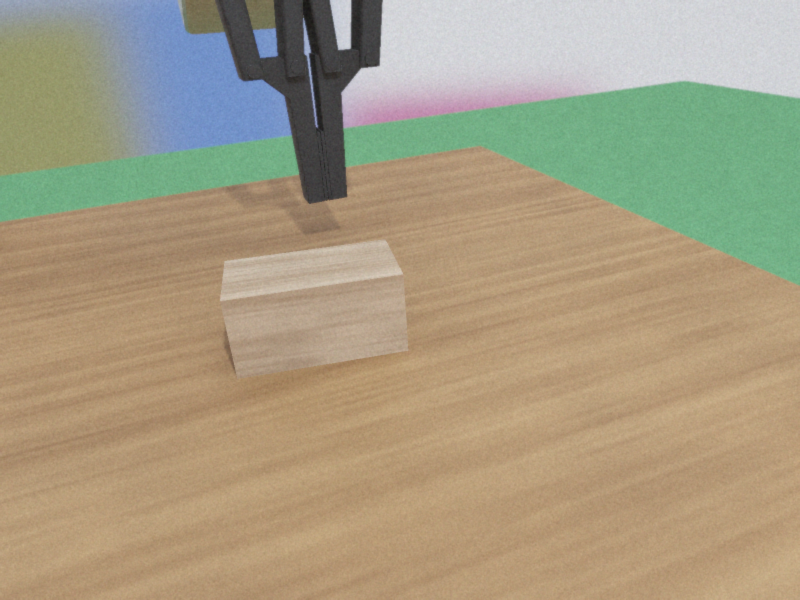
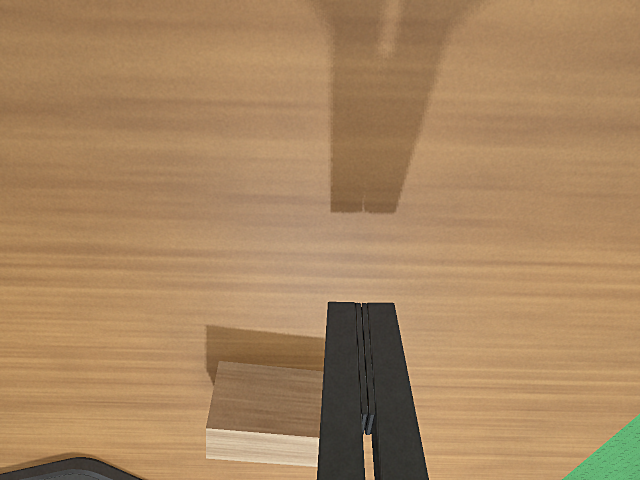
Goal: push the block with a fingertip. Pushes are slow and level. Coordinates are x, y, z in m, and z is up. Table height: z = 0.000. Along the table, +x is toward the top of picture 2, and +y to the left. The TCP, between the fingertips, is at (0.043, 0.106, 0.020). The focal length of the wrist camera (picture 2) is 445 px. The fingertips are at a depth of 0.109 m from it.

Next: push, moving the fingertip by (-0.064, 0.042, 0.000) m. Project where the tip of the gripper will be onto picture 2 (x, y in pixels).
(225, 424)

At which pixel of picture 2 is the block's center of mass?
(278, 415)

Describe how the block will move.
It slides, and turns counterclockwise by about 25° (seen from above).
